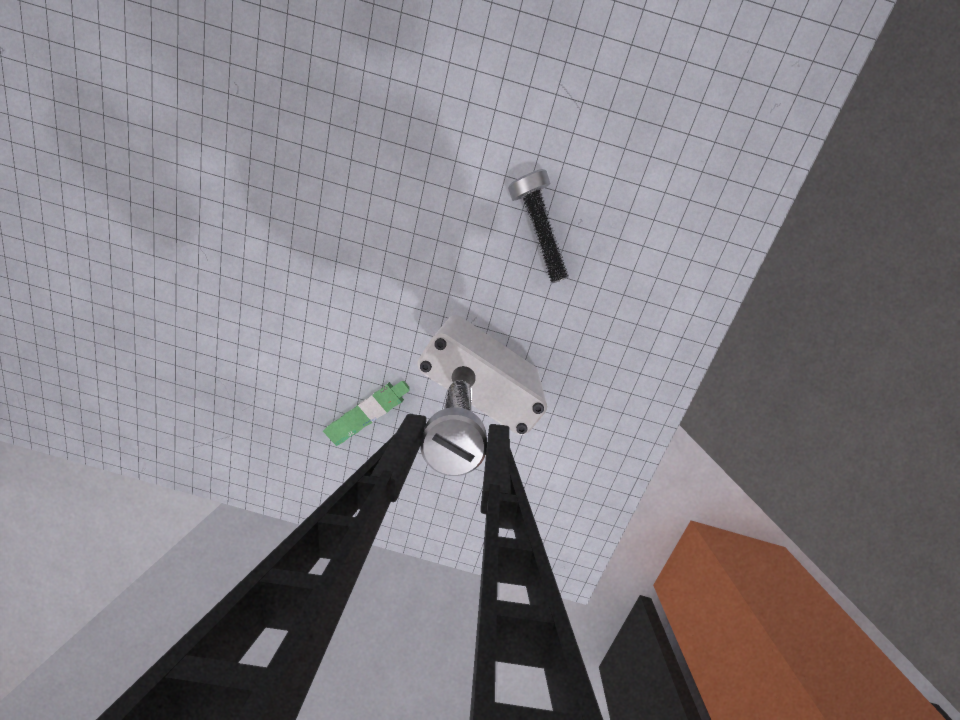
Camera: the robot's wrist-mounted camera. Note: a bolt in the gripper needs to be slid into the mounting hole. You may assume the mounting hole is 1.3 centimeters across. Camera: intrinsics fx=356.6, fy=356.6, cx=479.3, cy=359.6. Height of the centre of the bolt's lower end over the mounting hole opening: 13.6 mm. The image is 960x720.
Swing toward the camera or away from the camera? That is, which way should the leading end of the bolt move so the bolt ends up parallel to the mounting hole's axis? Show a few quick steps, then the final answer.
If it were straight, the bolt would be seen about 24° from end-on
It's seen about 18° from end-on
Its back end leans 24 - 18 = 6° toward the camera, so its leading end points away from the camera
=> Toward
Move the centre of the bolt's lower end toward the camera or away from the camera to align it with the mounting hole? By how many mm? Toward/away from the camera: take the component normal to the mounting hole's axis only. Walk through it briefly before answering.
Leading end at (459, 391), mounting hole at (463, 377)
Gap along the axis ≈ 13.6 mm
Pushed straight in, it lands at (463, 381)
Its miss has a component of 3.6 px away from the camera
Scale that way ≈ 1.74 px/mm
Offset = 3.6 / 1.74 = 2.1 mm
=> 2.1 mm toward
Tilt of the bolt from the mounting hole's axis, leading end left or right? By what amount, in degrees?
4° left
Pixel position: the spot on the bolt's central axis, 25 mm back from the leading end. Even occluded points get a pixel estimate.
(457, 409)
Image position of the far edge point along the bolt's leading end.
(456, 401)
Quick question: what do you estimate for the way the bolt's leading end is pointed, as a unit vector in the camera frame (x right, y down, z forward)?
[-0.02, -0.23, 0.97]
